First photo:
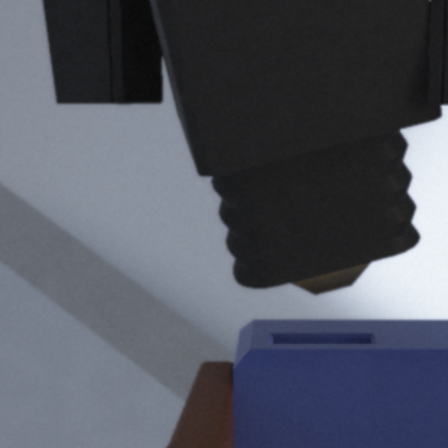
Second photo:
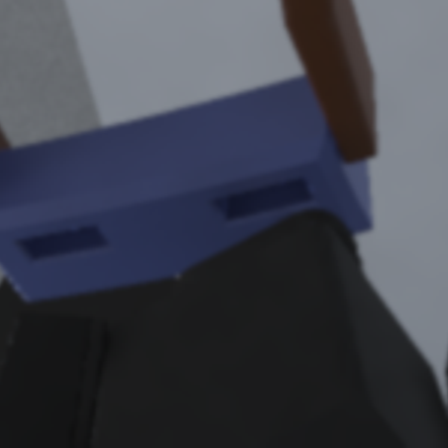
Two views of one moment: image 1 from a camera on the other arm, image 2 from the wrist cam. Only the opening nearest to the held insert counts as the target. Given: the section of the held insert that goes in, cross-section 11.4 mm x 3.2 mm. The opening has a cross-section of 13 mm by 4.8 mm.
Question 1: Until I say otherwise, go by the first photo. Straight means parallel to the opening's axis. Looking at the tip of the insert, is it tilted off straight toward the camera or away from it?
Away
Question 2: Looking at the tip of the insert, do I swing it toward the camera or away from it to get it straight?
Toward
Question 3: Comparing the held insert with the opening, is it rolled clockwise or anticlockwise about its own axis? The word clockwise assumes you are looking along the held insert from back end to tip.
Anticlockwise
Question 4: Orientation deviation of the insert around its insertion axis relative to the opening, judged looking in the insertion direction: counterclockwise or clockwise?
counterclockwise
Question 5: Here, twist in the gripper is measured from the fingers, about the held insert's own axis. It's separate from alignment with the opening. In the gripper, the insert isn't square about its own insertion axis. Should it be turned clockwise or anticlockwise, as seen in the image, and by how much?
clockwise, 31°
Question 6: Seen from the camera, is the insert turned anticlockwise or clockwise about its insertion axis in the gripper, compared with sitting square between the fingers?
Anticlockwise
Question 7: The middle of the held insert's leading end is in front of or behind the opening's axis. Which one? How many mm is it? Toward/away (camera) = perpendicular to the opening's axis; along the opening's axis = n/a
3.6 mm behind
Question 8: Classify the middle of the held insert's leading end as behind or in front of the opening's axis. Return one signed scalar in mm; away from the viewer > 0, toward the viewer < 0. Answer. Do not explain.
3.6
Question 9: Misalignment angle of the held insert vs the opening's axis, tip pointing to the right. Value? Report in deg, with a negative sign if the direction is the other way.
10
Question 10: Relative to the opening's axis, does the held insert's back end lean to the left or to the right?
Left
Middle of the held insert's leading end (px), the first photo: (332, 288)
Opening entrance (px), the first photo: (322, 338)
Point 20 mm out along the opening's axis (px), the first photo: (323, 185)
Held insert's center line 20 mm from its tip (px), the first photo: (306, 147)
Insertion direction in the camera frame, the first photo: [0.00, 0.96, 0.27]
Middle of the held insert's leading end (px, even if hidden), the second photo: (263, 253)
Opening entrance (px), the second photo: (264, 202)
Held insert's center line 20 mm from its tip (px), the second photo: (272, 336)
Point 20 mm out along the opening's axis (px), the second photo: (260, 317)
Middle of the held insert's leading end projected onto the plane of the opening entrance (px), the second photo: (264, 221)
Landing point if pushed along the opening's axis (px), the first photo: (332, 331)
